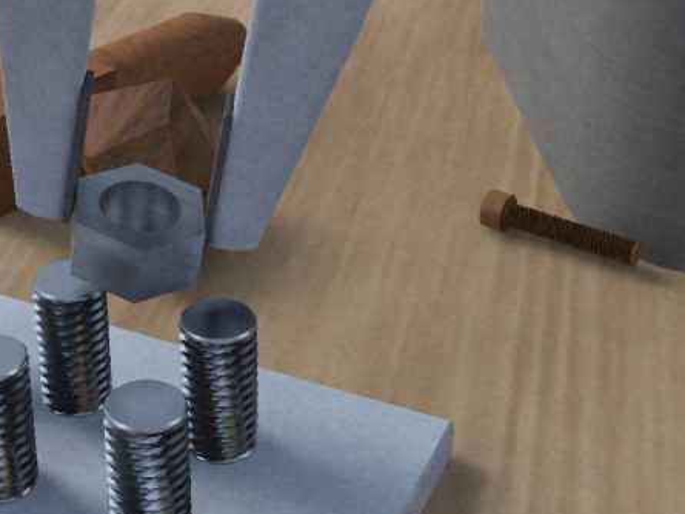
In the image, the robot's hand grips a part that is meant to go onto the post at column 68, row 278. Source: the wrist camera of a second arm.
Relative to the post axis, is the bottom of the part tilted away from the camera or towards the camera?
Away
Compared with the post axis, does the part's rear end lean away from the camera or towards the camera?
Towards
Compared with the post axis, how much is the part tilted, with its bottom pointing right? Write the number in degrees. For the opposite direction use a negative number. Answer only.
-9
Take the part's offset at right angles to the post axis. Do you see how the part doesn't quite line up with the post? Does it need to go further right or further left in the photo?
It needs to go further left.
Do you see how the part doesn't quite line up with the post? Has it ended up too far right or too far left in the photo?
It's ended up too far right.
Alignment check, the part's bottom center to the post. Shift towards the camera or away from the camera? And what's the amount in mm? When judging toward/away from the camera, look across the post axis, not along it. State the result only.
Away, 0.5 mm
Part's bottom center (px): (132, 257)
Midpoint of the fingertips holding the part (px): (137, 222)
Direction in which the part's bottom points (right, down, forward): [-0.11, 0.84, 0.54]
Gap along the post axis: 3.4 mm
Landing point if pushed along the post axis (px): (133, 276)
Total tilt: 12°
